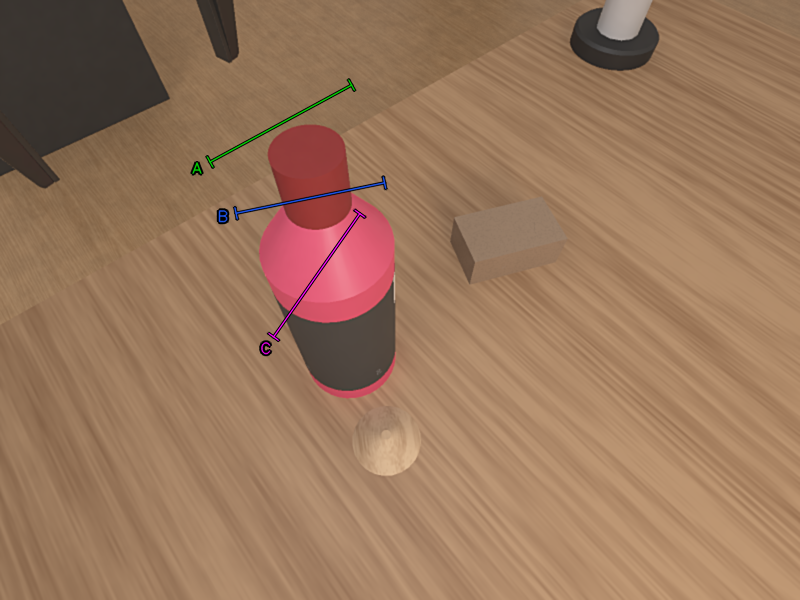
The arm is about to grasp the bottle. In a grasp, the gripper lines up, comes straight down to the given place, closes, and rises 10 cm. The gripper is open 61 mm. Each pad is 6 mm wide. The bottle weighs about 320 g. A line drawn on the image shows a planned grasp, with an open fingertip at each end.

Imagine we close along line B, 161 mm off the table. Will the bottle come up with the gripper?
Yes.
